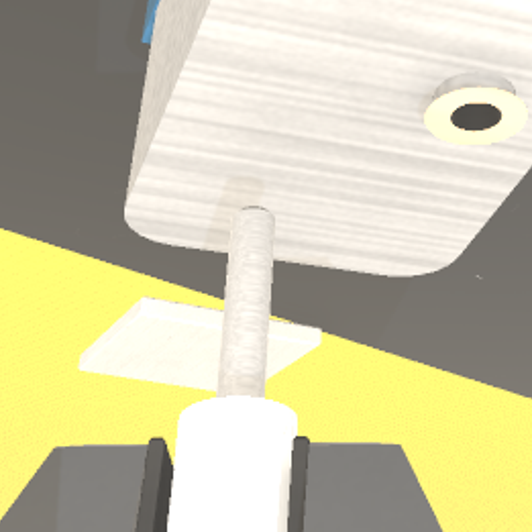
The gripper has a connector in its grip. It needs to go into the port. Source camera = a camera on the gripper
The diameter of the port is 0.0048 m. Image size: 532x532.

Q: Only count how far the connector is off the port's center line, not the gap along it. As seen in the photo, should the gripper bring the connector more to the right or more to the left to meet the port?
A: It should bring it more to the right.

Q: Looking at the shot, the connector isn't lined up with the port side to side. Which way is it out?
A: Left

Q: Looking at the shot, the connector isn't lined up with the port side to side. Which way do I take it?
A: Right

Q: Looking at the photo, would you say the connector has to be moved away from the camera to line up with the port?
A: No

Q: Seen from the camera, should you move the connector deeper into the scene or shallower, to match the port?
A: Shallower
